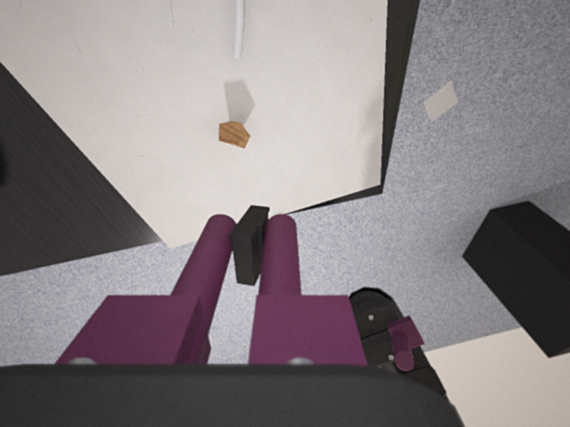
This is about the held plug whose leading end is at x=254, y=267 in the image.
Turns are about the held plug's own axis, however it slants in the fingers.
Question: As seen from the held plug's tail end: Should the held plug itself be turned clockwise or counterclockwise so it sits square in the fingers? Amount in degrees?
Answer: 13° counterclockwise
